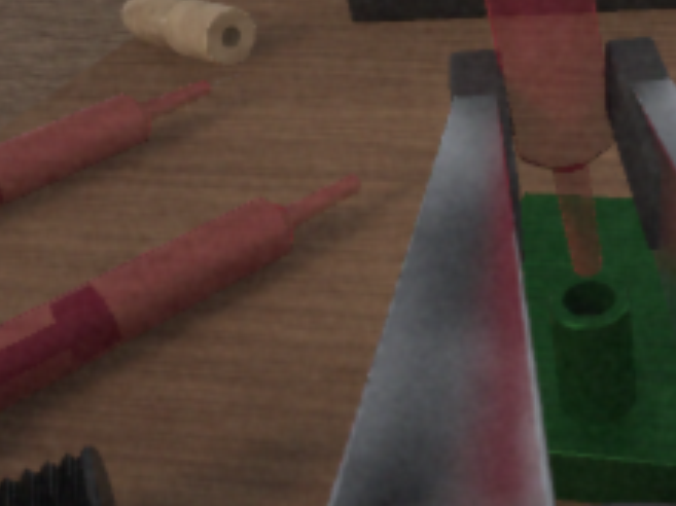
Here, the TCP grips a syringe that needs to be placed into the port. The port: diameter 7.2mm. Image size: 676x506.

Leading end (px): (588, 267)
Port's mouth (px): (589, 298)
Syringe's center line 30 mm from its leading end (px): (549, 51)
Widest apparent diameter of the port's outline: 54 px
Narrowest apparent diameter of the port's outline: 35 px
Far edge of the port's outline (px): (587, 281)
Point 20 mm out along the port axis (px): (577, 171)
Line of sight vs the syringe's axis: 55°
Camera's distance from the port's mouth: 13.0 cm
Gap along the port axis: 0.0069 m
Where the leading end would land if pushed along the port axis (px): (592, 309)
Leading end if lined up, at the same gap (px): (585, 257)
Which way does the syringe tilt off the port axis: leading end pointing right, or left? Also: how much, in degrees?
Right, 4°
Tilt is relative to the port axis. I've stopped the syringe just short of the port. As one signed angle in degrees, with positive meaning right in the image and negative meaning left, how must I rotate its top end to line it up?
4°
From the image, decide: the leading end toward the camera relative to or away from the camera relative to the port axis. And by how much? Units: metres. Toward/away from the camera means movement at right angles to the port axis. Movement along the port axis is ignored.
Toward, 0.0022 m
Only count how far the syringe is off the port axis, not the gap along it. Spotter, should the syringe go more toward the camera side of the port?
No
